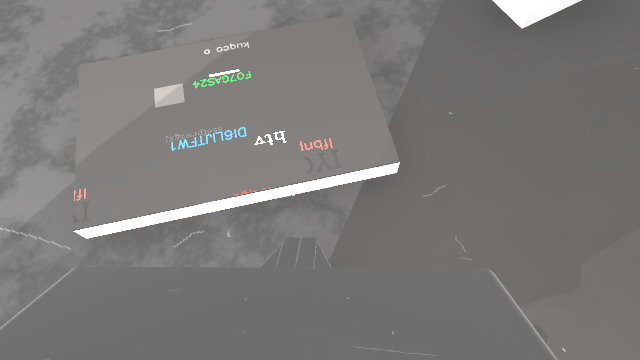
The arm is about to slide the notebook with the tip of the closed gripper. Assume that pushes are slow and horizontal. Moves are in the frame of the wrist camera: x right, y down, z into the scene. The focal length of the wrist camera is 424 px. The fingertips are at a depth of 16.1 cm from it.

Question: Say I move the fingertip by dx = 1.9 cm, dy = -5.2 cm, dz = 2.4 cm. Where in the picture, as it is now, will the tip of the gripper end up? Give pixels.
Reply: (346, 122)

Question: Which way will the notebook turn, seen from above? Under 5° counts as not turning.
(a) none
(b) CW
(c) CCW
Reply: c
